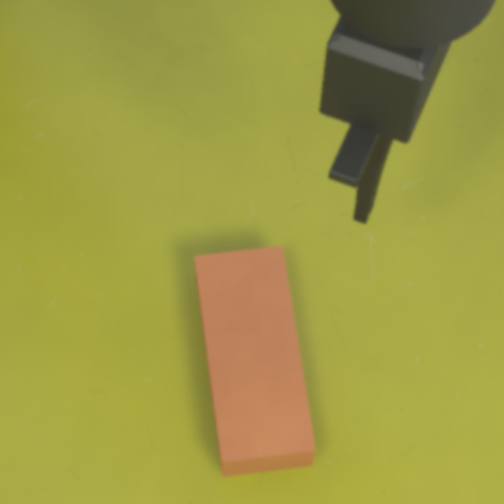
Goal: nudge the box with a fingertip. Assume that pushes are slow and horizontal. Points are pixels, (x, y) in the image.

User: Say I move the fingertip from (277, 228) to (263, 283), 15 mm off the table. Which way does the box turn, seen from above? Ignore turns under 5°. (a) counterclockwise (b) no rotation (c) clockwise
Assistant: b
